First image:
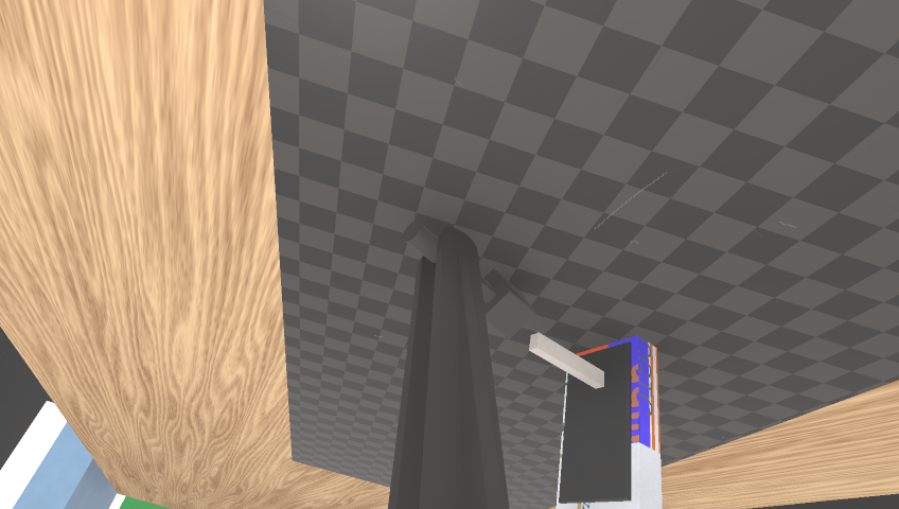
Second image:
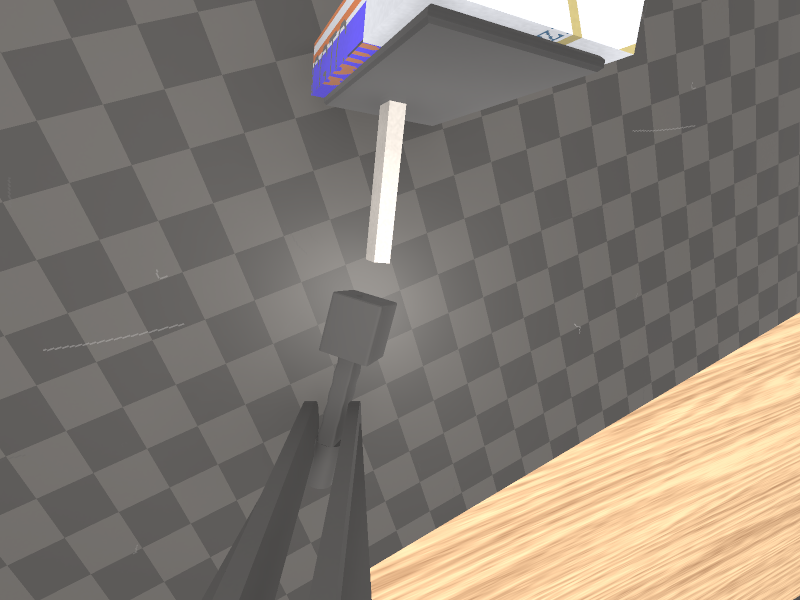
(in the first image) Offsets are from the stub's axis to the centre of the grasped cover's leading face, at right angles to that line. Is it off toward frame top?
Yes
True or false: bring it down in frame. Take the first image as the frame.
True
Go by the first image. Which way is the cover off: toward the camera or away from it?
Away from the camera, 4.0 mm.
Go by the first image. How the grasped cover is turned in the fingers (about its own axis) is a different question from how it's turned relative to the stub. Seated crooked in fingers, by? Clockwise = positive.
-16°
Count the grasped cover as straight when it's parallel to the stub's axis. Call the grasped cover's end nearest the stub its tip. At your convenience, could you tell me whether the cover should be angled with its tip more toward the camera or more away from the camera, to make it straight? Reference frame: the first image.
Toward
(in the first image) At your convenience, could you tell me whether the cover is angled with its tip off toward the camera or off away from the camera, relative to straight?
Away
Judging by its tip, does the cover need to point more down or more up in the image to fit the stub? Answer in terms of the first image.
up
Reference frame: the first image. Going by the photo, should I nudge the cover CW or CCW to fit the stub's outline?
Nudge it 38° CW.
